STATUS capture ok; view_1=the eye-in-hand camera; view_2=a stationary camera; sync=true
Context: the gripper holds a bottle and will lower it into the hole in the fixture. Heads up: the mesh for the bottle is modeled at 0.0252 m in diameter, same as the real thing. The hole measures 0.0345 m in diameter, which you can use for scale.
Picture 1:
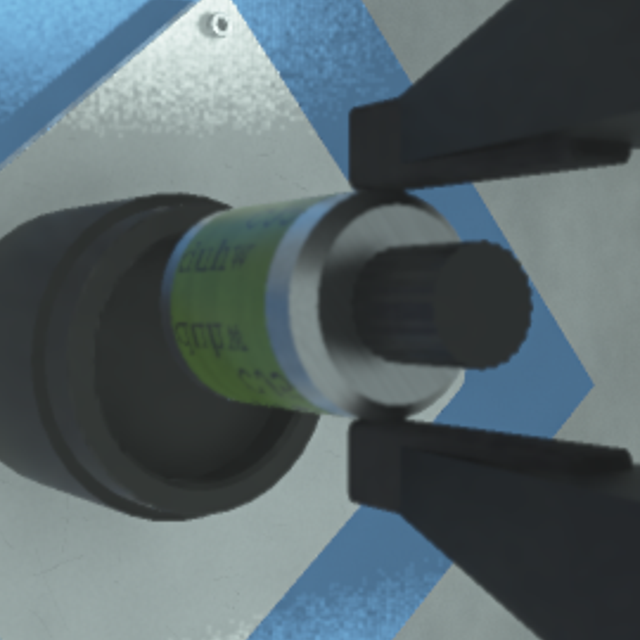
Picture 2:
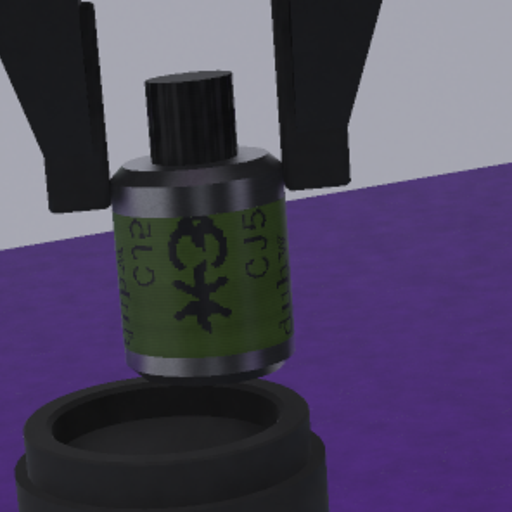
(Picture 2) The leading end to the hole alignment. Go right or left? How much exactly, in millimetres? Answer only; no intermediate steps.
7.6 mm left
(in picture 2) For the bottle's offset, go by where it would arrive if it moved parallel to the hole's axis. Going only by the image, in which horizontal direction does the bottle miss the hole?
Rightward
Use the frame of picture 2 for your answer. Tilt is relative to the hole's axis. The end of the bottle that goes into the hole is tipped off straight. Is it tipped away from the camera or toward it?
toward
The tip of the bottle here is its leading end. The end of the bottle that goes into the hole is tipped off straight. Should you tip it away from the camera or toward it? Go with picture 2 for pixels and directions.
away
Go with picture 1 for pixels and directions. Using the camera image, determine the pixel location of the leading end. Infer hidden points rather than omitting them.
[236, 304]
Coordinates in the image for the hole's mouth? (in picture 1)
[207, 359]
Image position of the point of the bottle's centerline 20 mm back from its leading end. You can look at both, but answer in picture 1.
[330, 304]
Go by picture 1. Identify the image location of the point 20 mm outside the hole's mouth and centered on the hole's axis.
[299, 366]
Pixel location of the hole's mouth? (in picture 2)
[163, 415]
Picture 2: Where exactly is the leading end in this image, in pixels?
[211, 367]
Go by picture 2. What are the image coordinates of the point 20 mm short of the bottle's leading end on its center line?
[200, 237]
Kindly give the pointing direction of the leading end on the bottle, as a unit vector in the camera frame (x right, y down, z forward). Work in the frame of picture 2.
[0.12, 0.96, 0.23]
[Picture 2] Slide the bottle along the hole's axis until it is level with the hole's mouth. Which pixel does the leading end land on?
[214, 410]
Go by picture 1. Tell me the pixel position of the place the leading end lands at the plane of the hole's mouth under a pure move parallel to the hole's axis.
[207, 304]
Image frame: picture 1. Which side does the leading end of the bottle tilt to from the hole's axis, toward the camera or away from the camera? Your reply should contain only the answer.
Away
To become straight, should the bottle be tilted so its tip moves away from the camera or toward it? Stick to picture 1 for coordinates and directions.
It should be tilted so its tip moves toward the camera.
